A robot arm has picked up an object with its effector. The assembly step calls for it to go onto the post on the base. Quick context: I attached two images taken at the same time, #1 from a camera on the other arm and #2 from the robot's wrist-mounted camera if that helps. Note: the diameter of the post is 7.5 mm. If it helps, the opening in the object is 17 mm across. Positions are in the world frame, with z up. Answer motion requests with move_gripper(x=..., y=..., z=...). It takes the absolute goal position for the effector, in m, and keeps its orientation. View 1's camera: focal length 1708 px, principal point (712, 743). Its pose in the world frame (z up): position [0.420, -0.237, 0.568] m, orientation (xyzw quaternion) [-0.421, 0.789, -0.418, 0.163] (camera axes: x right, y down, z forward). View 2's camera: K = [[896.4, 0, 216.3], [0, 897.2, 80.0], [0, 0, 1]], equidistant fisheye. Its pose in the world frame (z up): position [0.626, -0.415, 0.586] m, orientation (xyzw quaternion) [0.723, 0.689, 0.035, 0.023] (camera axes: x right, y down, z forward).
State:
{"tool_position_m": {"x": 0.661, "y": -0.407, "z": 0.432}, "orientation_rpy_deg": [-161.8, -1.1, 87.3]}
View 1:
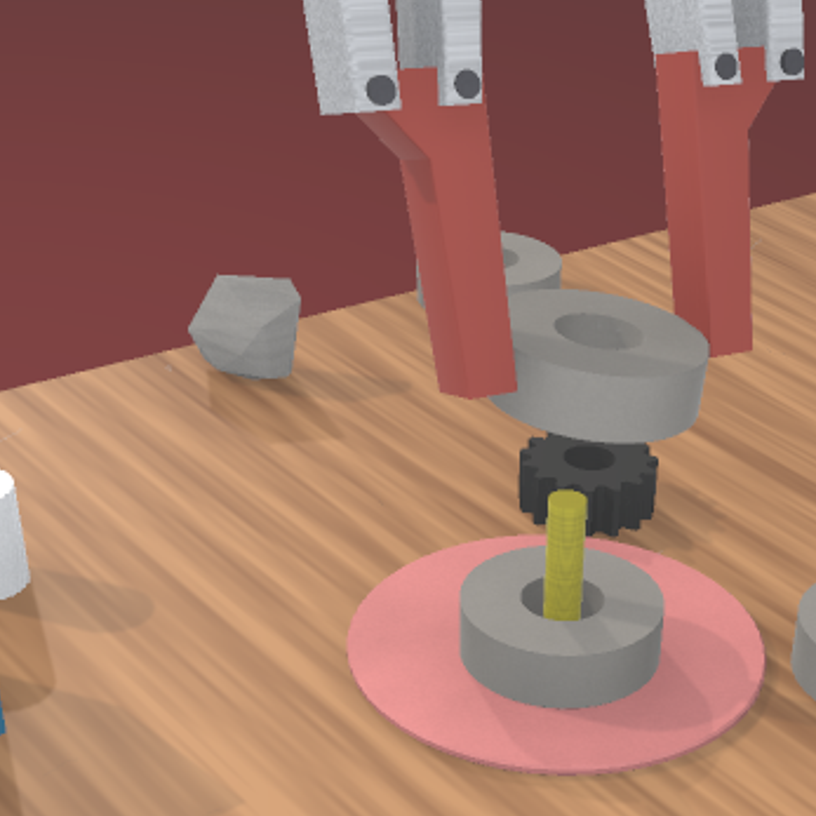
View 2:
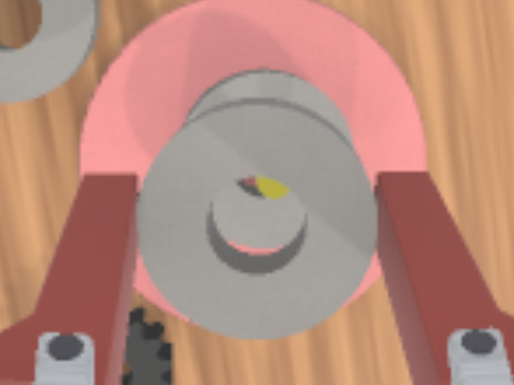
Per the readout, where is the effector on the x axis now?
0.661
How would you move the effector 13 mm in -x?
move_gripper(x=0.648, y=-0.407, z=0.432)
